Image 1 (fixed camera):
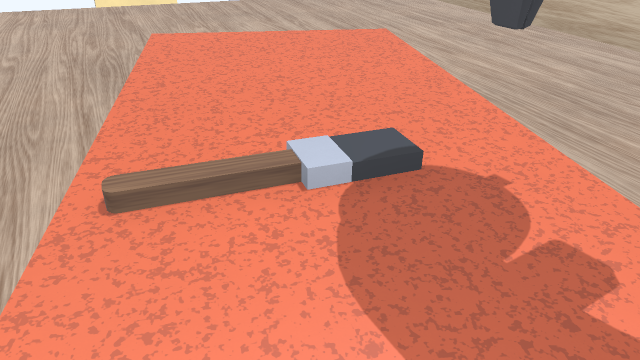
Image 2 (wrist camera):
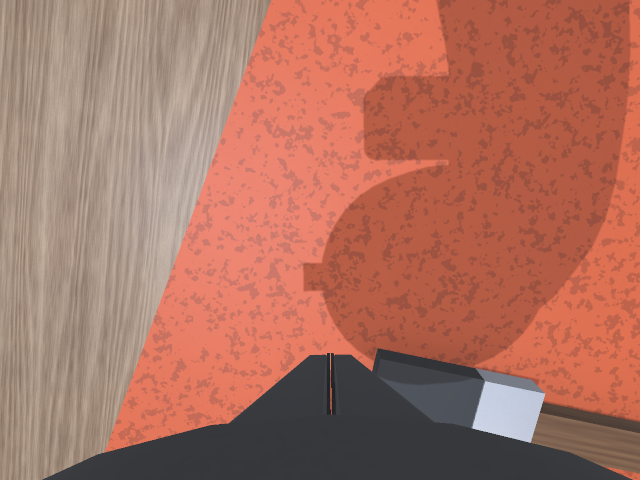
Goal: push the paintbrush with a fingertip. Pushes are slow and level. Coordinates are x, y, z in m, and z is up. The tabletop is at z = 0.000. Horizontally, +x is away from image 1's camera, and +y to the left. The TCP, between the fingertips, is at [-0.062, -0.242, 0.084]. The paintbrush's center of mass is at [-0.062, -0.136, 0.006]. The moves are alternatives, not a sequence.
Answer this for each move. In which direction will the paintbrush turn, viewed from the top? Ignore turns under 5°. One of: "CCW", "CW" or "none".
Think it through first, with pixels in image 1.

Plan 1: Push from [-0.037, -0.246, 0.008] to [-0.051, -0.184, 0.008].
Center of mass: [293, 165]
Path: [477, 147] to [378, 155]
The line of the push goes through the center of mass.
That leaves almost no lever to turn it.
Answer: none

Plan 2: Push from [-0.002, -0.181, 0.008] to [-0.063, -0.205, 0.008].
Center of mass: [293, 165]
Path: [365, 122] to [417, 166]
Looking along the push, its line passes 0.064 m left of the center of mass.
Pushing on the left turns it clockwise.
Answer: CW

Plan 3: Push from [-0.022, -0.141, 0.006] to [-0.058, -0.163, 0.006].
Center of mass: [293, 165]
Path: [305, 137] to [341, 163]
Looking along the push, its line passes 0.026 m left of the center of mass.
Pushing on the left turns it clockwise.
Answer: CW

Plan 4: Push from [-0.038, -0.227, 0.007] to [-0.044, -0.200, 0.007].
Center of mass: [293, 165]
Path: [445, 147] to [403, 151]
Looking along the push, its line passes 0.003 m right of the center of mass.
That leaves almost no lever to turn it.
Answer: none

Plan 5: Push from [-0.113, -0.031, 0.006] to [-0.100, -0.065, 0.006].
Center of mass: [293, 165]
Path: [65, 213] to [144, 200]
Looking along the push, its line passes 0.010 m right of the center of mass.
The fingertip meets that side 45° from head-on, so it slides along it, and the force ends up near the center of mass.
Answer: none

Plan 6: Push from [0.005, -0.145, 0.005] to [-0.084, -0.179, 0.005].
Center of mass: [293, 165]
Path: [311, 122] to [374, 188]
Looking along the push, its line passes 0.033 m left of the center of mass.
Pushing on the left turns it clockwise.
Answer: CW

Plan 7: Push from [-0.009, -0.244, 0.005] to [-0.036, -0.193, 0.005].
Center of mass: [293, 165]
Path: [461, 132] to [388, 148]
Looking along the push, its line passes 0.004 m left of the center of mass.
That leaves almost no lever to turn it.
Answer: none
